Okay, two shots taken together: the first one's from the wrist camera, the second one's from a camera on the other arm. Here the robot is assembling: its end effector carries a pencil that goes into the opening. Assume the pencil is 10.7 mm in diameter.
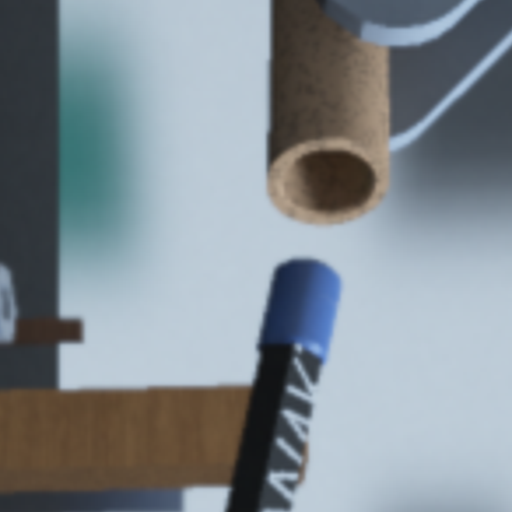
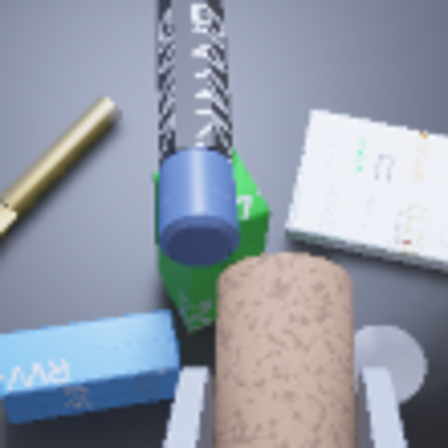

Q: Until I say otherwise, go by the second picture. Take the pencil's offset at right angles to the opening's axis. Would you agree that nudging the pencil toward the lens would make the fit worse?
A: No
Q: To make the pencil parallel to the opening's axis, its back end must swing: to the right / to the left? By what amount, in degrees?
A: right, 4°
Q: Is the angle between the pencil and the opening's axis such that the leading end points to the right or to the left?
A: right
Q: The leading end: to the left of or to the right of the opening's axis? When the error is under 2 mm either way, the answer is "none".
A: left
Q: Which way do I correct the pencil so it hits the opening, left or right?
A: right
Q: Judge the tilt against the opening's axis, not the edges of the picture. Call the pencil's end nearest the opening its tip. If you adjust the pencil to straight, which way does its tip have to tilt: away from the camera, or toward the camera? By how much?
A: Away from the camera, 10 degrees
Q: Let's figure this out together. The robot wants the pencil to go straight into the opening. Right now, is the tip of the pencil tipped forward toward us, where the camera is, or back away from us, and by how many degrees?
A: Forward toward us, 10 degrees.
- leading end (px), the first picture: (308, 274)
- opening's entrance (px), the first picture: (327, 184)
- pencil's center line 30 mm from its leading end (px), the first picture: (268, 459)
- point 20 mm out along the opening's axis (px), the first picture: (326, 309)
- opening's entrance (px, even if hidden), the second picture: (285, 286)
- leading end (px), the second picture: (199, 246)
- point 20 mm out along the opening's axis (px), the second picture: (285, 157)
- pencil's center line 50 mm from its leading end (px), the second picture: (190, 11)
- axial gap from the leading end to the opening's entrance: 6.5 mm
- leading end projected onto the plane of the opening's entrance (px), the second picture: (197, 290)
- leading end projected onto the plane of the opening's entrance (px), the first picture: (309, 237)
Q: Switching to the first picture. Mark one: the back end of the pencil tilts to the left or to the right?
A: left
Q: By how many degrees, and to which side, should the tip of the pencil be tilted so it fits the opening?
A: 11° to the left
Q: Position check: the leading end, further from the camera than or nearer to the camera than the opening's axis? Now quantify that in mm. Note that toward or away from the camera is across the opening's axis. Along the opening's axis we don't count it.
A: further, 11.1 mm
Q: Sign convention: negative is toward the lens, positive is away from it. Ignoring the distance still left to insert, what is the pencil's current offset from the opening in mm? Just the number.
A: 11.1
